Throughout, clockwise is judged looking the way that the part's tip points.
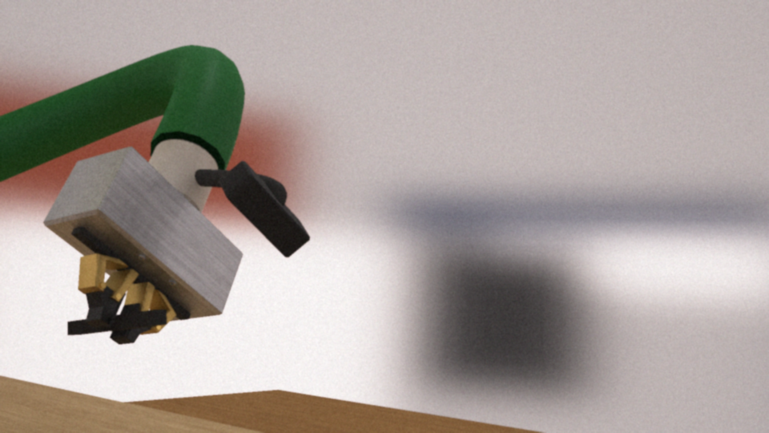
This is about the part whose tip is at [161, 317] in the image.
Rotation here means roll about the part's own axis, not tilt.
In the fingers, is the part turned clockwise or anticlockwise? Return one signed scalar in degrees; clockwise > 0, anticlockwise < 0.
30
